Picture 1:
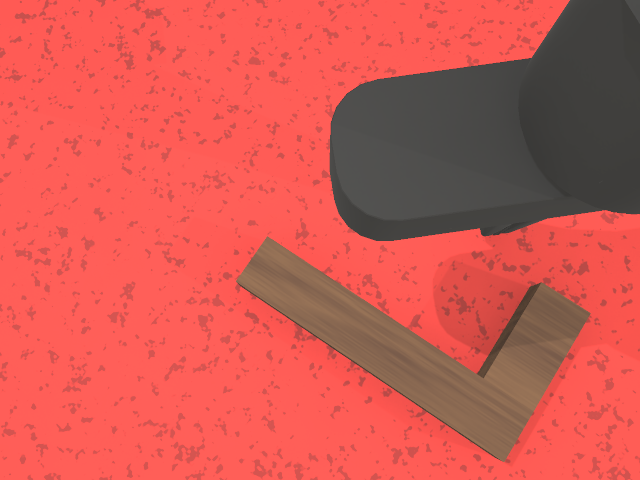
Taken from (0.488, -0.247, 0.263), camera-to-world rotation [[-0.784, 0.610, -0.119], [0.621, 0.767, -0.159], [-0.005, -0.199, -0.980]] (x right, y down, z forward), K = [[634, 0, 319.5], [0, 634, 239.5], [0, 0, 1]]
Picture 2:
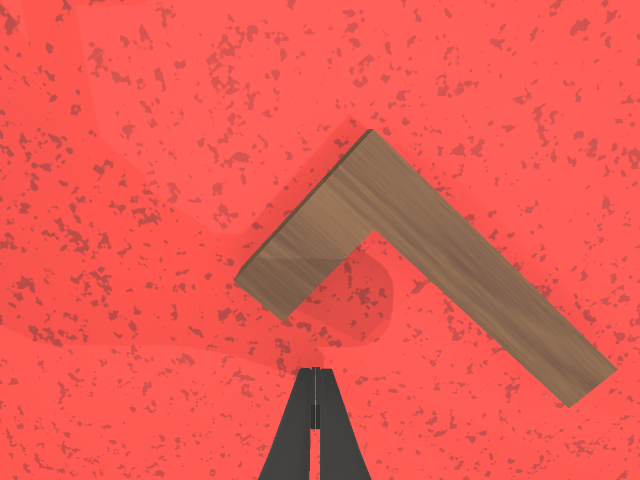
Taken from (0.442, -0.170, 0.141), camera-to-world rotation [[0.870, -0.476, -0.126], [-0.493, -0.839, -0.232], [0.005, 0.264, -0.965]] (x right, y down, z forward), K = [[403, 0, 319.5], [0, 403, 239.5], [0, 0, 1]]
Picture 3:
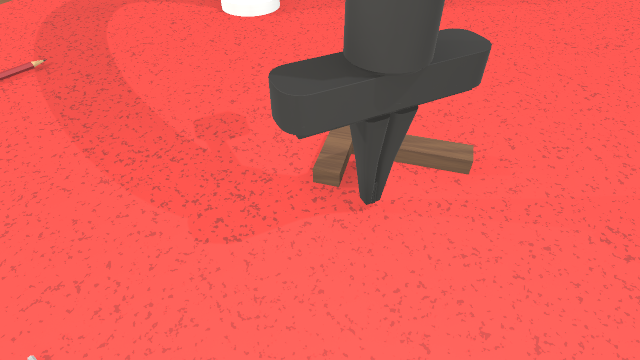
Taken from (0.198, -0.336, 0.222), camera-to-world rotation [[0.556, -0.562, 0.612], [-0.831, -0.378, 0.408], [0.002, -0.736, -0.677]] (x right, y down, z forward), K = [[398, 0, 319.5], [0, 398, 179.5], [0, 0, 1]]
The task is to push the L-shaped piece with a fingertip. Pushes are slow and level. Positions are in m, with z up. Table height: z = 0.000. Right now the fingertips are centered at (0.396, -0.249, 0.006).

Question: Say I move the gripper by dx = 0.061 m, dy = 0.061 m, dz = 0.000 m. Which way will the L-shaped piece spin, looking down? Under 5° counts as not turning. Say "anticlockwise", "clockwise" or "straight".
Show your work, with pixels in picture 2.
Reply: The push goes from (315, 378) to (386, 157).
In picture 2, it goes mostly up.
The center of mass is at (428, 268).
The push's line passes left of the center of mass.
Pushing up, left of the center of mass, turns it clockwise.
Answer: clockwise
